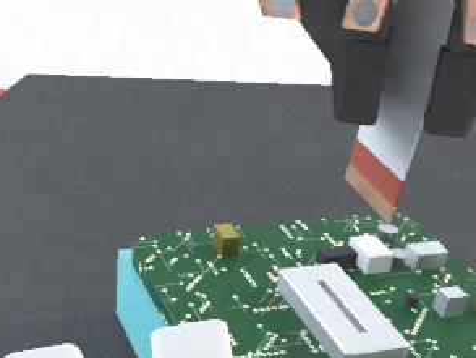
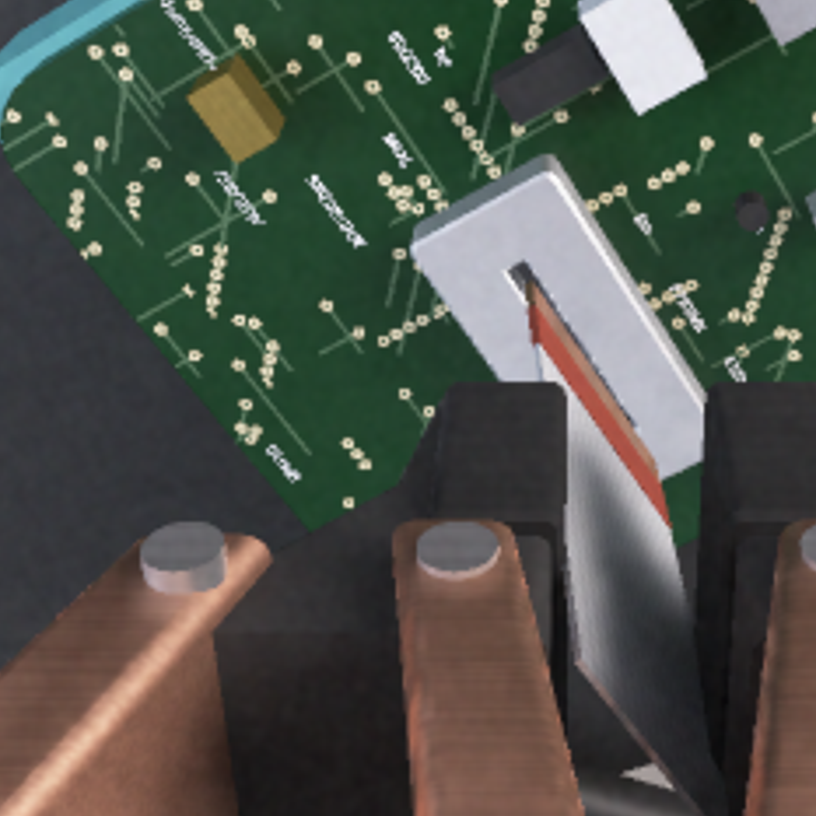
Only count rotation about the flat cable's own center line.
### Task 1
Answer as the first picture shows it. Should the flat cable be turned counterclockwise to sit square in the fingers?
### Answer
No
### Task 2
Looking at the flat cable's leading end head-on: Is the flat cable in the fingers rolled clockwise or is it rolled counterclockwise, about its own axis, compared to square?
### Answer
Clockwise
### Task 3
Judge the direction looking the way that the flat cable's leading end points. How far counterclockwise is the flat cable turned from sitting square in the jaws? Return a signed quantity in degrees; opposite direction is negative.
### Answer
30
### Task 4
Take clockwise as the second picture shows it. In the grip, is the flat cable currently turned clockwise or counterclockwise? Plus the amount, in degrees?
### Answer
30° counterclockwise
